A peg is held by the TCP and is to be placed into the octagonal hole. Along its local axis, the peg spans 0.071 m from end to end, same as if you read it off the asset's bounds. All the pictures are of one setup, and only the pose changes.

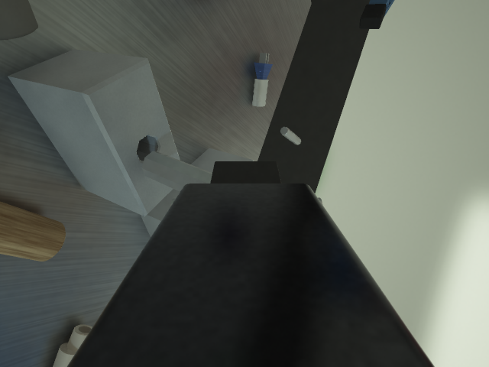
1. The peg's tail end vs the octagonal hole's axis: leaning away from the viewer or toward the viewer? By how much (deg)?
Toward, 1°
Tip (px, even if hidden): (152, 163)
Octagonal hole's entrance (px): (148, 149)
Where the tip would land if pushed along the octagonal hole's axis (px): (143, 160)
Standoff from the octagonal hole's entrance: 5.4 mm

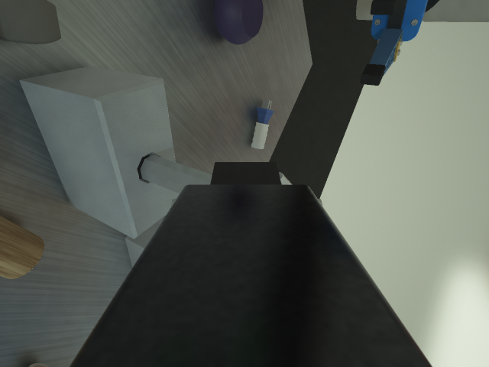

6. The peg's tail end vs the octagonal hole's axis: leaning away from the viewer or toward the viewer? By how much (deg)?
0°
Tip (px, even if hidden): (150, 168)
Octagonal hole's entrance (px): (150, 167)
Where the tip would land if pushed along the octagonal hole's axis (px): (150, 167)
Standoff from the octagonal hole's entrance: 0.1 mm

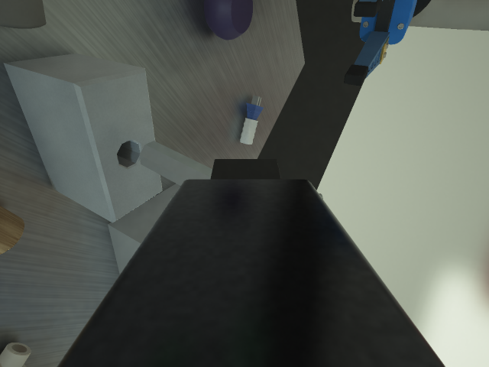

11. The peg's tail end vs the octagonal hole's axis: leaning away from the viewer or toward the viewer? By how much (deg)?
Away, 3°
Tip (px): (149, 153)
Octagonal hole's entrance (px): (130, 154)
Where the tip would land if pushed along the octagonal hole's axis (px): (128, 145)
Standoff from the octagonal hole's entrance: 12.5 mm

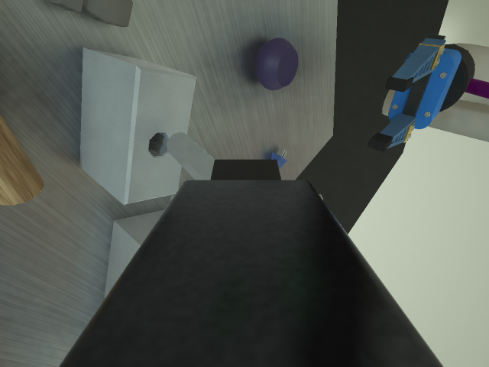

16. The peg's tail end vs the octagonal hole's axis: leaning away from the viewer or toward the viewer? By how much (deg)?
Toward, 6°
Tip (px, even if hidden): (177, 143)
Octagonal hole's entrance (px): (160, 145)
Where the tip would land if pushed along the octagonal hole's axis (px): (165, 136)
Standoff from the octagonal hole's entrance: 9.7 mm

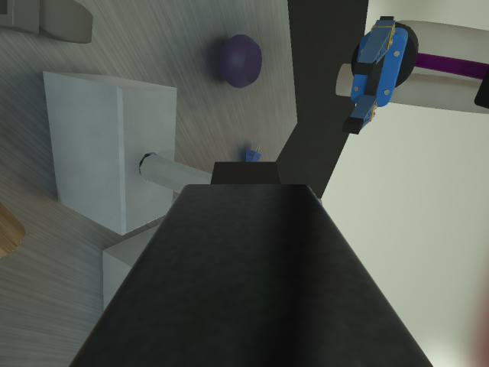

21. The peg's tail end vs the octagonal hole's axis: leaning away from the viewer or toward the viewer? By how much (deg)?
0°
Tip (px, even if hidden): (149, 167)
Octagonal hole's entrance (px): (151, 165)
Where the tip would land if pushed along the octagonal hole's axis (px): (143, 164)
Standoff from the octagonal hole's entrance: 4.1 mm

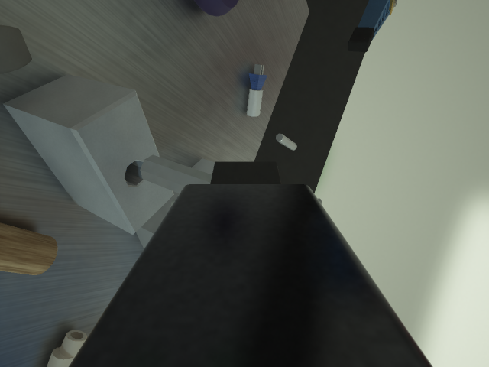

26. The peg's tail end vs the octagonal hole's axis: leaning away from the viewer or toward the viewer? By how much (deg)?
Toward, 1°
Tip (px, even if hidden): (150, 168)
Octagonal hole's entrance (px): (136, 173)
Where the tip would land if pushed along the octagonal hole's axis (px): (130, 160)
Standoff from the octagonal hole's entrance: 12.0 mm

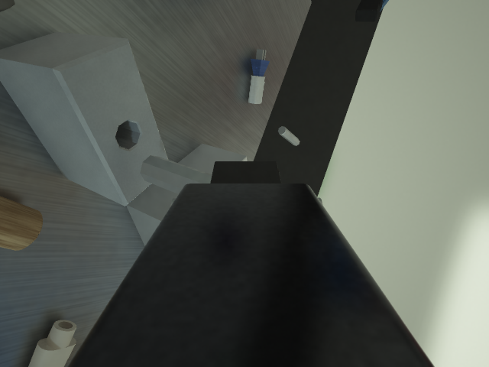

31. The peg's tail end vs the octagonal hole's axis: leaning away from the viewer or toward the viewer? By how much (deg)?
0°
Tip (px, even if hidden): (150, 168)
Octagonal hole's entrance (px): (129, 135)
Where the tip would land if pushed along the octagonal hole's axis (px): (133, 161)
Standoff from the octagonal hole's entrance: 10.6 mm

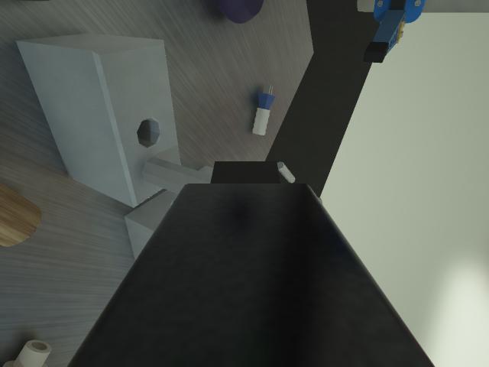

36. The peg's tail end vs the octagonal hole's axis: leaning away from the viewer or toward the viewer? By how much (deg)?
Toward, 2°
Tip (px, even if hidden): (152, 170)
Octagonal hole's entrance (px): (150, 133)
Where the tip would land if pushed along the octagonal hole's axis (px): (148, 169)
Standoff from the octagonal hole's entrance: 2.1 mm
